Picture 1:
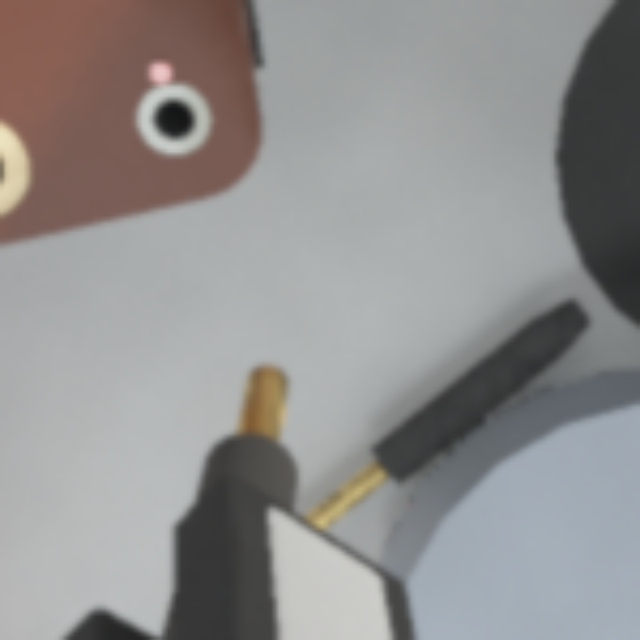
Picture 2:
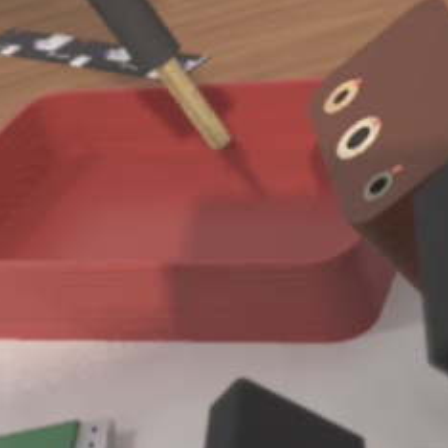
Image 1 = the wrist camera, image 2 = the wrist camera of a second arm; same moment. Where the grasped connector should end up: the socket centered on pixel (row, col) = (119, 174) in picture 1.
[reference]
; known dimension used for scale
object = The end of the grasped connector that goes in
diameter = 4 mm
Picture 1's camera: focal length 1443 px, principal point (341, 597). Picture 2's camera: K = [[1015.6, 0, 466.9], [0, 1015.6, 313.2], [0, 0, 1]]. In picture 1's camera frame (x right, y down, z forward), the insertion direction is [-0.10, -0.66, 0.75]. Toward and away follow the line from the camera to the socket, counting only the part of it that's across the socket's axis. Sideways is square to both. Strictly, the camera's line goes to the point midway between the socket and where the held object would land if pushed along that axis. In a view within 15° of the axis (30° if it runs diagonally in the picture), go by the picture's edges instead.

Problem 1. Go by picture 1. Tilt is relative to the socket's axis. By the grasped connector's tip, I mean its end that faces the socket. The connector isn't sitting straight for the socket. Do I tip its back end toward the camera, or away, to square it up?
Away

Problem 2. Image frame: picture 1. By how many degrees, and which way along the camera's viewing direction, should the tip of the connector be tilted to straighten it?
8° toward the camera

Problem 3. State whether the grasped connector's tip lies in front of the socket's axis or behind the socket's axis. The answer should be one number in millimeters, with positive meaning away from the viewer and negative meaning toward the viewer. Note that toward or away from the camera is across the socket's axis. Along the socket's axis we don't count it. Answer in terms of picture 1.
13.3

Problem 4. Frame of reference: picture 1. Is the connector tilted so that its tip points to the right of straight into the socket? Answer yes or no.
yes

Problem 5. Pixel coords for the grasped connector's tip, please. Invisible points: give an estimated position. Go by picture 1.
(268, 380)

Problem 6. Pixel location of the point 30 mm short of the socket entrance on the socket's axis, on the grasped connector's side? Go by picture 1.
(178, 262)

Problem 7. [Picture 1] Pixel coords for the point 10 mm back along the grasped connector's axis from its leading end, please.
(258, 430)

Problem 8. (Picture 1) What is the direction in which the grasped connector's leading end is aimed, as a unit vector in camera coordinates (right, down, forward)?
[0.04, -0.56, 0.83]

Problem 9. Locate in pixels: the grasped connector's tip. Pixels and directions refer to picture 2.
(222, 143)

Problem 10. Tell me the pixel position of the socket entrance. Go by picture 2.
(378, 185)

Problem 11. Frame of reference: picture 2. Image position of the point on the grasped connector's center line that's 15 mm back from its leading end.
(171, 73)

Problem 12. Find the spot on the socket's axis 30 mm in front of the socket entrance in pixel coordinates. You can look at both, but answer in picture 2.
(276, 78)

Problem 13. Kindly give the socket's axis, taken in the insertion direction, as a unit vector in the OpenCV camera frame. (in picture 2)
[0.56, 0.56, 0.61]

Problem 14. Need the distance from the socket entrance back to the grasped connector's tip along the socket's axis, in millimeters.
29.0

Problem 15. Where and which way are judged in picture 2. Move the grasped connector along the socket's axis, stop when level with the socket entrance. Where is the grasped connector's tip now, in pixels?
(326, 242)

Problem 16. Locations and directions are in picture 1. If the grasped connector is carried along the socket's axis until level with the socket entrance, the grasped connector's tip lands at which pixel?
(251, 234)

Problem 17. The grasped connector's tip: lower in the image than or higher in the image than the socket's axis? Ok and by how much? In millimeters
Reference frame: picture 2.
15.1 mm lower

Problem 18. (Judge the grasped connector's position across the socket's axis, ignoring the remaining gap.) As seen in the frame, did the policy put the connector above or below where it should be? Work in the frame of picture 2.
Below
